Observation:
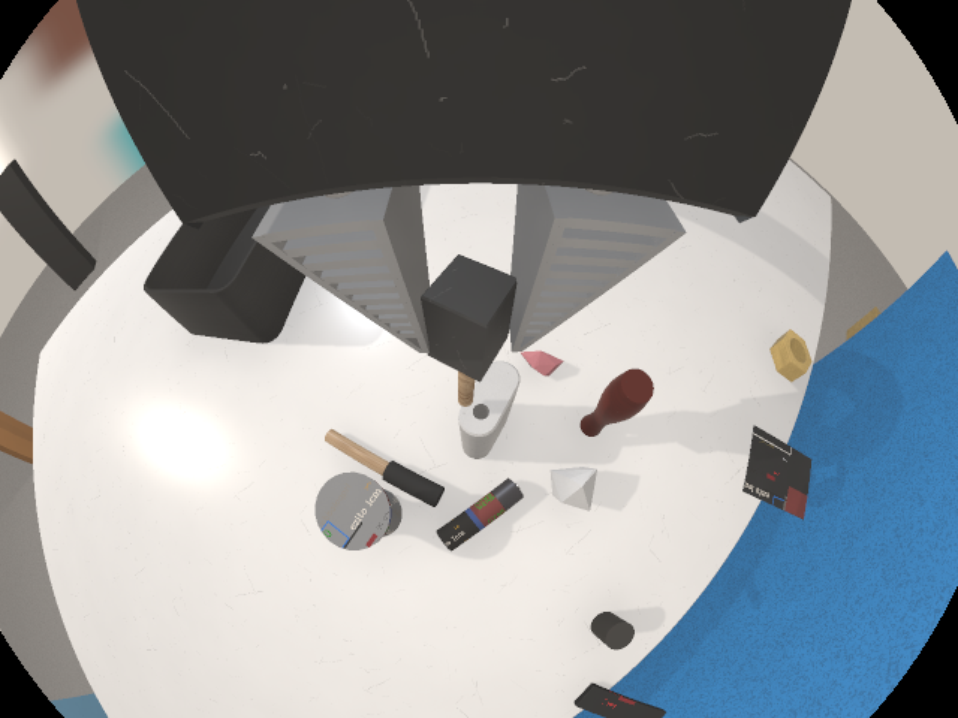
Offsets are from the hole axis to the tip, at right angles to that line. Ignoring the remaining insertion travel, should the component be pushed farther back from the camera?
No.

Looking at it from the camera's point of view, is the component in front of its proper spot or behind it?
behind

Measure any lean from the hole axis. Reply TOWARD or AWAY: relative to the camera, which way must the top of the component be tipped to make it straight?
TOWARD

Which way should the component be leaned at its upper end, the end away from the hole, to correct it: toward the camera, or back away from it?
Toward the camera

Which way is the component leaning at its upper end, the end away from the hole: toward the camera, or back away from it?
Back away from it

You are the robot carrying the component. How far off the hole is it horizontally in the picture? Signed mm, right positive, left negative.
-6.6 mm

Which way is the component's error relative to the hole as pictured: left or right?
Left

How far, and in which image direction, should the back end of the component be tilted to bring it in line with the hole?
2° to the left
